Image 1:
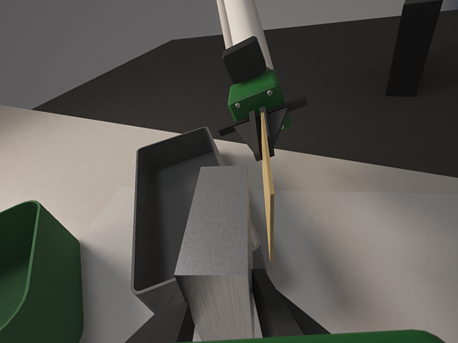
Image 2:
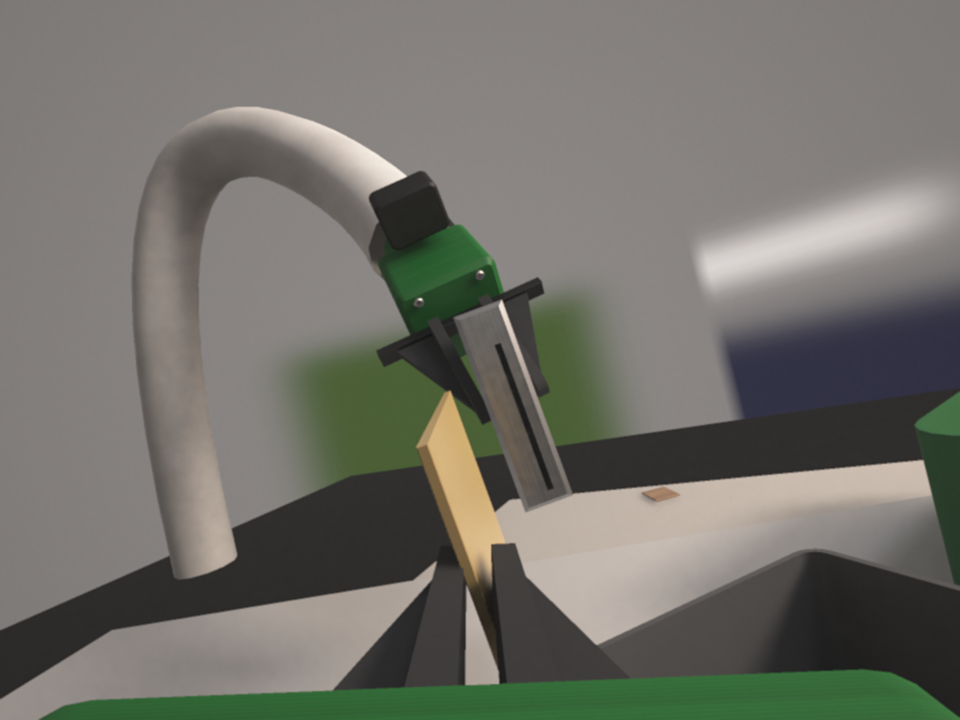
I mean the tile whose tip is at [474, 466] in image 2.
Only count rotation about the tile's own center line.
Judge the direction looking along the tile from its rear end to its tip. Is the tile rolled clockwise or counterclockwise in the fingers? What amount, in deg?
counterclockwise, 18.1 deg

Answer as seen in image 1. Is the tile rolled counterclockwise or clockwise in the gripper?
clockwise

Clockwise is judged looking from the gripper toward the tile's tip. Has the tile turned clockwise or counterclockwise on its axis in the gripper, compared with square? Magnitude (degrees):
counterclockwise, 18.1 deg

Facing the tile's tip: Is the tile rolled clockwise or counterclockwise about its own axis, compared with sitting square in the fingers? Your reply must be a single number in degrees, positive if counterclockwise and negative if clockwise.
-18.1
